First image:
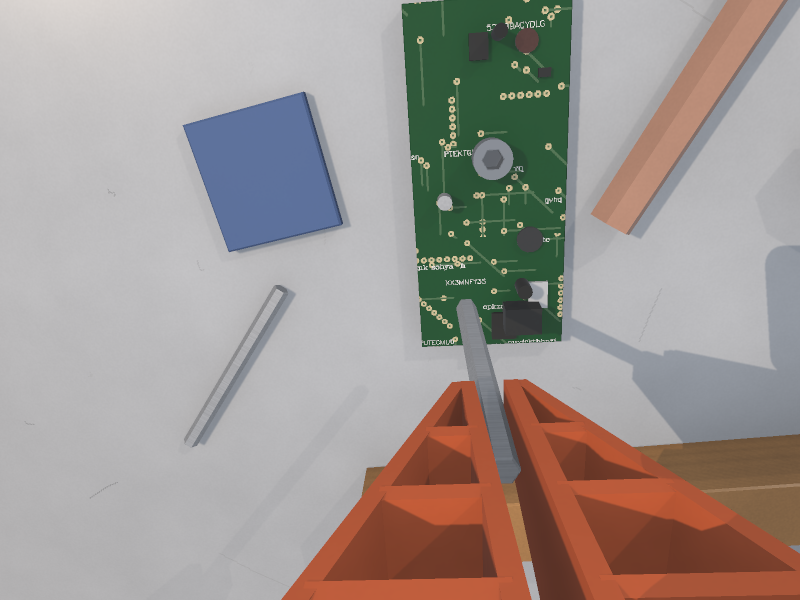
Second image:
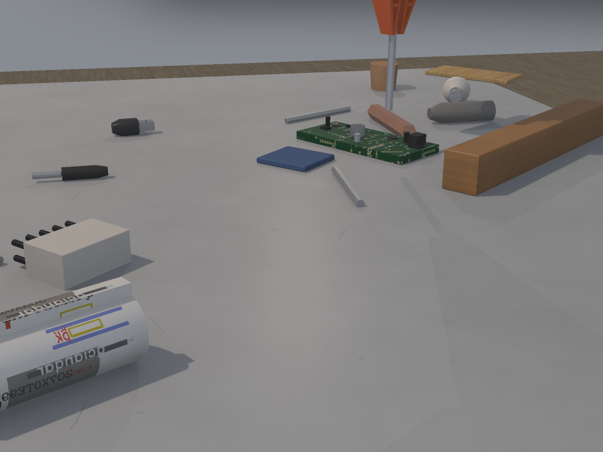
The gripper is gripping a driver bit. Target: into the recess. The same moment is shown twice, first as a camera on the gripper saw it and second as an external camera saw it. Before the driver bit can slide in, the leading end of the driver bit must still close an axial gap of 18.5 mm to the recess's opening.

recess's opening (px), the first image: x=493, y=159
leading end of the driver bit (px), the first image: x=466, y=306
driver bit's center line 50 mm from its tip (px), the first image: x=487, y=401
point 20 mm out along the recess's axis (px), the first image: x=501, y=168
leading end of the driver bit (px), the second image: x=388, y=110
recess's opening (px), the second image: x=357, y=125
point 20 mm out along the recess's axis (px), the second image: x=358, y=98
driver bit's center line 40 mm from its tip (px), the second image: x=391, y=51
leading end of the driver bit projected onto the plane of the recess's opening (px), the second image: x=387, y=136
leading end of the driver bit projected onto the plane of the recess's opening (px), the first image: x=462, y=284
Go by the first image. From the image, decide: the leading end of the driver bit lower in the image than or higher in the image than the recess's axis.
lower
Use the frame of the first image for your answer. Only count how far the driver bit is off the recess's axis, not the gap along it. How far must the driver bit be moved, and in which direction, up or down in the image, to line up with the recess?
35.7 mm up
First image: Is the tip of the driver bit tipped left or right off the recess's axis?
left
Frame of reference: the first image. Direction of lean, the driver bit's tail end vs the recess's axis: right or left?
right
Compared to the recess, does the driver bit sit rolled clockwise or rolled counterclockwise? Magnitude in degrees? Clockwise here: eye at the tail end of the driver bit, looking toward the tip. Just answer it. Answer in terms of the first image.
clockwise, 1 degree
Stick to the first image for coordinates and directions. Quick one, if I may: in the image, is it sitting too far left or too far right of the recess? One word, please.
left
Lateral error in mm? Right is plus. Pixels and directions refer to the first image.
-6.9 mm
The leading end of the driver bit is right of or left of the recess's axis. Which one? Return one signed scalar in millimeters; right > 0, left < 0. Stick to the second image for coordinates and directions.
21.6
